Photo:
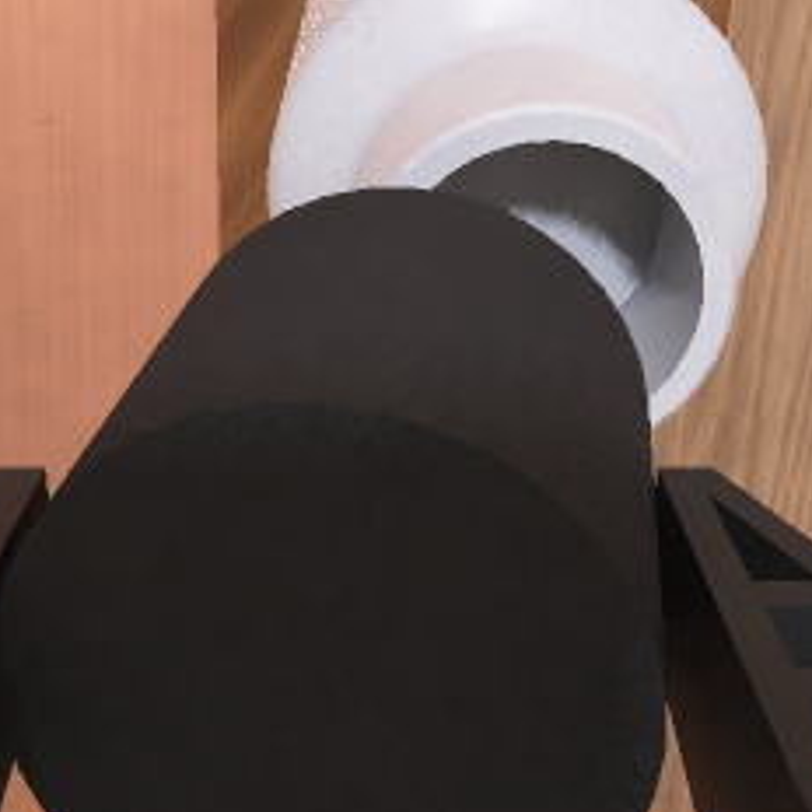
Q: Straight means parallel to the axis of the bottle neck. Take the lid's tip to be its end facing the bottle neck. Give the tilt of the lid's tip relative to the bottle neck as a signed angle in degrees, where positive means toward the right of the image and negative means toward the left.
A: +8°
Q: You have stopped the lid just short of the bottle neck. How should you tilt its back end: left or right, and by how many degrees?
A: Right, 8°
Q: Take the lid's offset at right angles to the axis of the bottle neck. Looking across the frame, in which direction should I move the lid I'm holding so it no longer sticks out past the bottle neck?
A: To the right.
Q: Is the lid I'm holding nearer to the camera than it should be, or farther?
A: It's farther than it should be.
